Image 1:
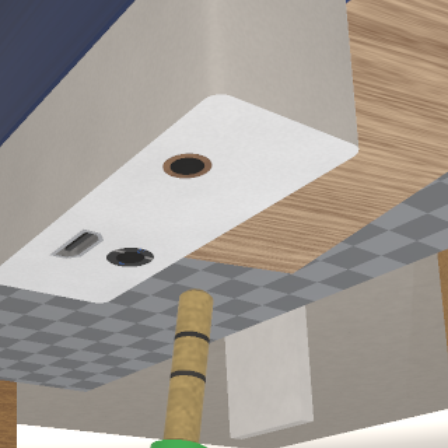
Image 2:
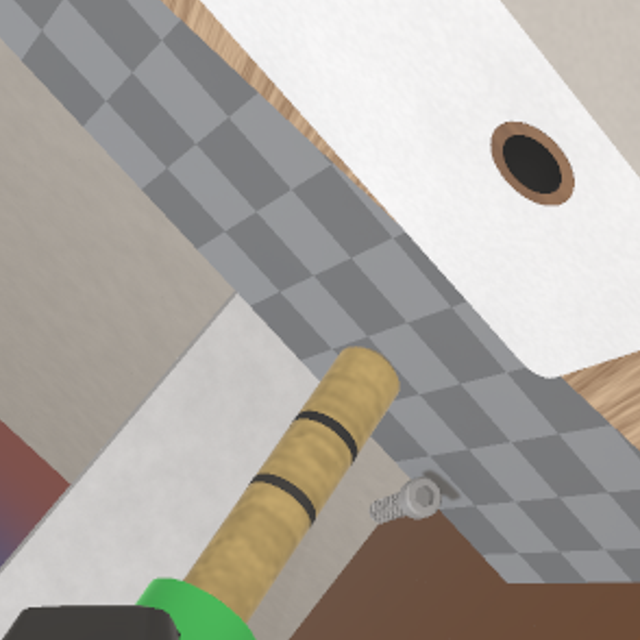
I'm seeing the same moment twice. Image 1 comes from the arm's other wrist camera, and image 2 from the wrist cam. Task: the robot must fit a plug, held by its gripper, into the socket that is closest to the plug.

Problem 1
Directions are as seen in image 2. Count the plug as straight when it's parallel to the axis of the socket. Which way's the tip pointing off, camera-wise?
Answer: Away from the camera.

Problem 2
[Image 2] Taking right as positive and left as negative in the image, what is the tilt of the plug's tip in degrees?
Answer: -4°
